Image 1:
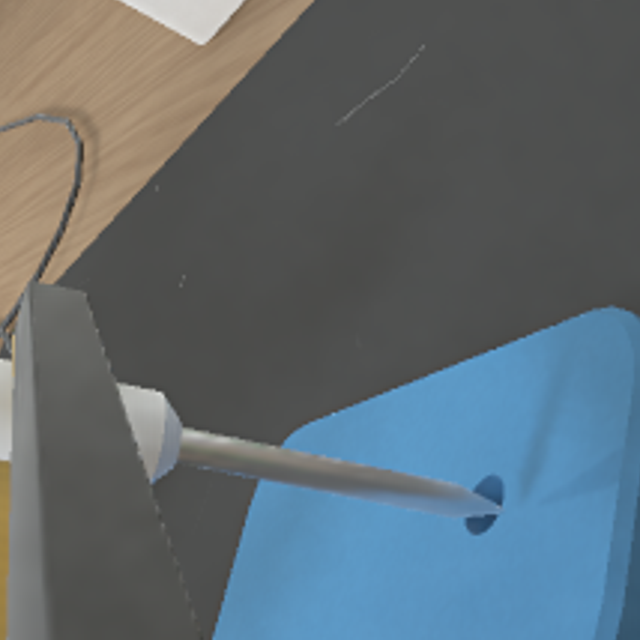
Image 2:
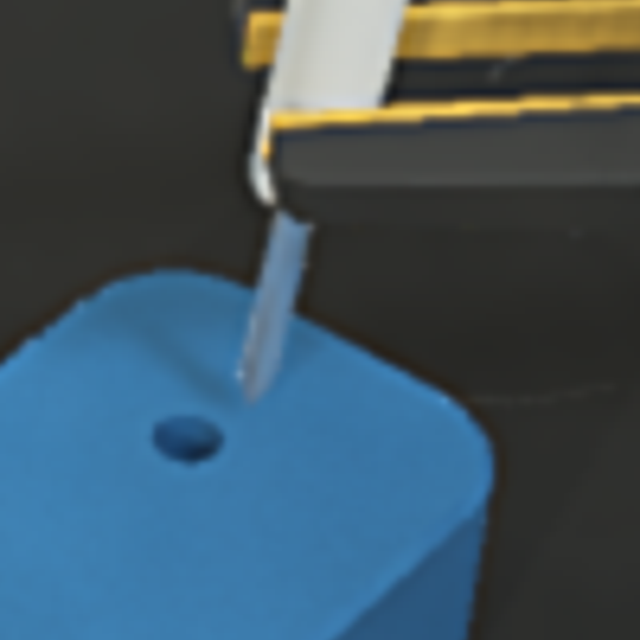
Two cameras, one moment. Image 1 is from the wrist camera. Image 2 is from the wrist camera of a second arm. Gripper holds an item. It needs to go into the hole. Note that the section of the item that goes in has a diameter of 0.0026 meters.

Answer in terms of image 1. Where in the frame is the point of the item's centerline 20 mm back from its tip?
(250, 459)
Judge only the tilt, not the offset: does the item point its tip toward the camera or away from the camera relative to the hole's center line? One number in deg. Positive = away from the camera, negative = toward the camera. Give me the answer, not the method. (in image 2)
+15
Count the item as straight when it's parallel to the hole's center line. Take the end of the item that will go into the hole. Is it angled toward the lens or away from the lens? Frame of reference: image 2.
Away from the lens
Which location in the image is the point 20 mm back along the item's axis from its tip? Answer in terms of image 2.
(288, 241)
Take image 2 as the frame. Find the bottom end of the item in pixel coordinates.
(249, 404)
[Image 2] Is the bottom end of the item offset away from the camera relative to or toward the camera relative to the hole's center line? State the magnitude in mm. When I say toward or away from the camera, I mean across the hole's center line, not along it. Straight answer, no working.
away, 2.9 mm
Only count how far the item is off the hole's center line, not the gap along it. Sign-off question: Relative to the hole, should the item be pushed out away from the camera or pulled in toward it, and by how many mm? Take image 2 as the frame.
In toward the camera, 2.9 mm
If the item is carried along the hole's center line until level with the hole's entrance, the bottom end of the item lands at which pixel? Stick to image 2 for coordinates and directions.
(247, 418)
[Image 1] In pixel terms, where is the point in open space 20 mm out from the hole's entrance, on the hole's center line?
(269, 393)
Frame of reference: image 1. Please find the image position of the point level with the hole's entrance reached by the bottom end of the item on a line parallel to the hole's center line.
(516, 517)
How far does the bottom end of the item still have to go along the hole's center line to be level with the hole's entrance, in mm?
1.3 mm
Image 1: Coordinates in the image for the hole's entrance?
(484, 504)
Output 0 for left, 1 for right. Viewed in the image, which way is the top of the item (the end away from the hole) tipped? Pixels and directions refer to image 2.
1
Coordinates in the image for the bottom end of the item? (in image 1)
(502, 510)
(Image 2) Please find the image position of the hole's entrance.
(187, 438)
